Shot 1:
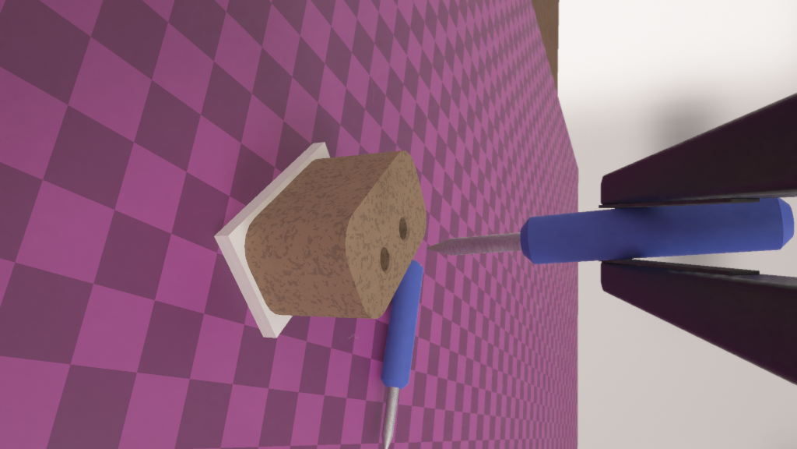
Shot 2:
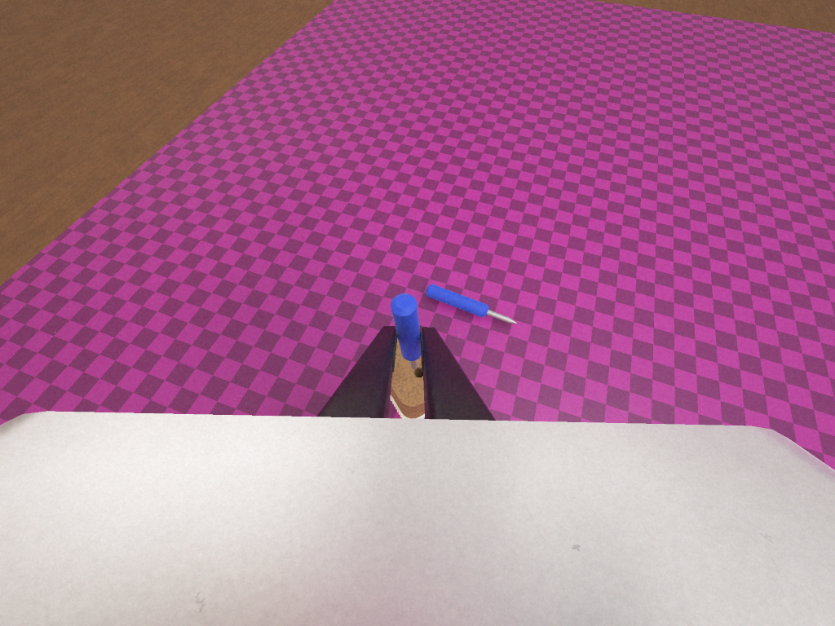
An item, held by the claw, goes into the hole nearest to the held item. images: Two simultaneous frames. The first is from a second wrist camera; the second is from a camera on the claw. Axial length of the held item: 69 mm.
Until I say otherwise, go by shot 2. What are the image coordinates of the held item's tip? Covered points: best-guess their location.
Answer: [414, 369]
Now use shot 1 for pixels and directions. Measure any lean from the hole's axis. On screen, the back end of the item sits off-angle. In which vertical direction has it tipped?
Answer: Up
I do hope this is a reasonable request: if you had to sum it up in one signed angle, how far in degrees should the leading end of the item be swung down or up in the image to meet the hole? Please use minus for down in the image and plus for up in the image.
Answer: +3°
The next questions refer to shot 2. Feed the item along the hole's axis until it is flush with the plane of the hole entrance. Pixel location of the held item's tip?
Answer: [415, 377]
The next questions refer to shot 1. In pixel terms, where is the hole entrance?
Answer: [386, 259]
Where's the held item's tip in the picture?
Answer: [427, 248]
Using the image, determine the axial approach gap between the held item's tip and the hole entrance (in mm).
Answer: 12 mm
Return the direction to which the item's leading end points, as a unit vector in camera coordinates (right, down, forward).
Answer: [-0.91, 0.09, 0.41]
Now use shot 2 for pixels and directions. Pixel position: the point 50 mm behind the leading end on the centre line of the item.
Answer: [407, 325]
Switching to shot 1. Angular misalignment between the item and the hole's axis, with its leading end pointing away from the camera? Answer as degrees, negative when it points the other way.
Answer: 0
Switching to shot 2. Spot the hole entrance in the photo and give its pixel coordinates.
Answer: [419, 372]
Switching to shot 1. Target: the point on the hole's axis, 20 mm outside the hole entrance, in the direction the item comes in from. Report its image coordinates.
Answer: [466, 258]
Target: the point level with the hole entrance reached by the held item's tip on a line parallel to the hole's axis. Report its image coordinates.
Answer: [380, 249]
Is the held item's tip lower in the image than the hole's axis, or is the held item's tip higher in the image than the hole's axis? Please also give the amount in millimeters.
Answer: Higher, 2 mm
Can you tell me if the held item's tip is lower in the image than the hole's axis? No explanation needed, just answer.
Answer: No
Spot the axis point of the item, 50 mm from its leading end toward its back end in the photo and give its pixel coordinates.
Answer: [672, 229]
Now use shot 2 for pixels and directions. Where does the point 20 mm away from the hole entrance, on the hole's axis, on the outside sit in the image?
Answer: [419, 358]
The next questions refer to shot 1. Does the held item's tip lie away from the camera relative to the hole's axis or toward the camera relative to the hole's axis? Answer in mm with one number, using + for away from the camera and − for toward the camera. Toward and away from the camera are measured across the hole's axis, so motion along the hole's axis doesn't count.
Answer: -3
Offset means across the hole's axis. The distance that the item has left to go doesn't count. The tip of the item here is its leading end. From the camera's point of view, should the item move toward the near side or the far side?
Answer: Toward the far side.
